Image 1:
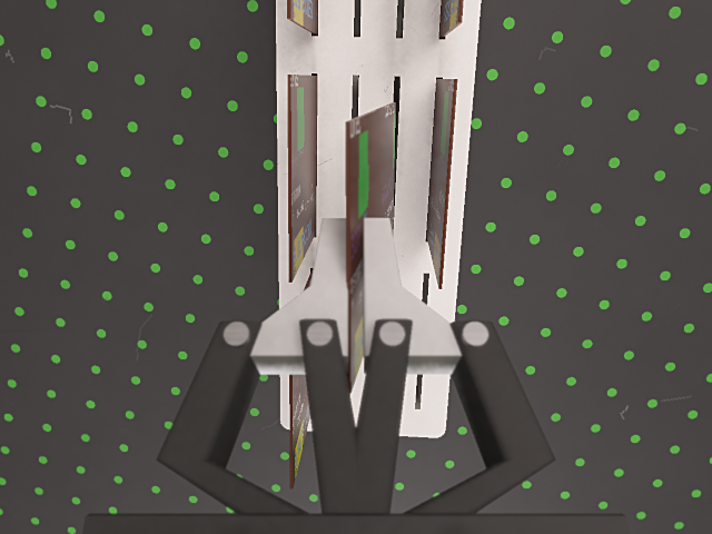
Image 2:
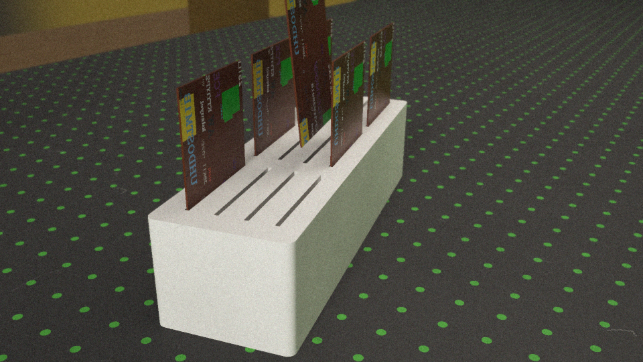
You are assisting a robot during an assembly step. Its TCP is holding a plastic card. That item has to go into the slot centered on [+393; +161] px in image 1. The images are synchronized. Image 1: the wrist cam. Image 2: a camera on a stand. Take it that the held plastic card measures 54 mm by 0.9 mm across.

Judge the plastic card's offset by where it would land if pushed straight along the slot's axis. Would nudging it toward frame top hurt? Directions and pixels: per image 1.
No
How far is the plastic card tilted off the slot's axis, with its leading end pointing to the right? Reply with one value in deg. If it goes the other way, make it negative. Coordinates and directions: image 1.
6
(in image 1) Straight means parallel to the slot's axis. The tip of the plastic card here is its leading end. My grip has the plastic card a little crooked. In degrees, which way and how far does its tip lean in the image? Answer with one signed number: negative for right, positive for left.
-6°
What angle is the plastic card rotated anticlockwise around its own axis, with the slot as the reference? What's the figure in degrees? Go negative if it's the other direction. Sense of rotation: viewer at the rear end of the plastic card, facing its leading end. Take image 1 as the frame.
2
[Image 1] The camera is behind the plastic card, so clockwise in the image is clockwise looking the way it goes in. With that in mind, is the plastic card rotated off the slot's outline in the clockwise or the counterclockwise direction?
It's rotated off in the counterclockwise direction.
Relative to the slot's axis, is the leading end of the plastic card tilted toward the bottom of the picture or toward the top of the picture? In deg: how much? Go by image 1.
0°
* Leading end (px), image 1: (392, 188)
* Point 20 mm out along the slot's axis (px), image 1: (393, 170)
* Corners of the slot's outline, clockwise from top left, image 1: (394, 76), (400, 76), (393, 239), (387, 239)
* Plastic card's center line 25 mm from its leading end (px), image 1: (384, 203)
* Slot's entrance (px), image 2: (323, 145)
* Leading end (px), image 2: (318, 130)
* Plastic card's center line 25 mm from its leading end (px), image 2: (314, 82)
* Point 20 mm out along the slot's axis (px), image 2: (323, 109)
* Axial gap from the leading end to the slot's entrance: 10.6 mm
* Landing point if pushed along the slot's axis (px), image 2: (318, 149)
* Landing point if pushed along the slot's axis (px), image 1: (392, 182)
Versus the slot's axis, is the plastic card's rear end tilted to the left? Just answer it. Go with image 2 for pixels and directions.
Yes
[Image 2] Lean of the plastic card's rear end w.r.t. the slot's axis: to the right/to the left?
Left
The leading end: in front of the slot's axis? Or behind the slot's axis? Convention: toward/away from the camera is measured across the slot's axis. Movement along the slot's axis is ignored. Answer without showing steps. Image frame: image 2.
In front
